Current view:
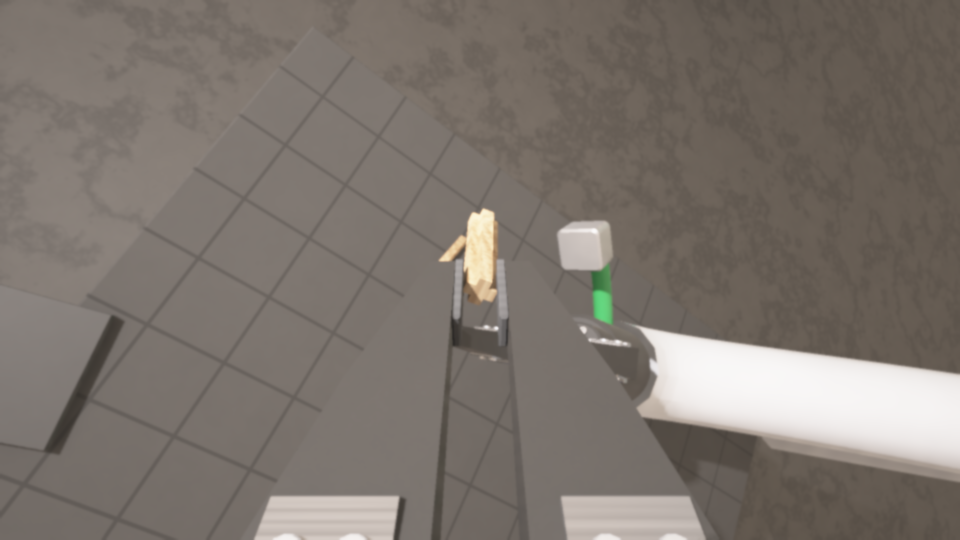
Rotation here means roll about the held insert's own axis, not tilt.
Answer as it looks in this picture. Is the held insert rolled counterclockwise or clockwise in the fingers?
Clockwise
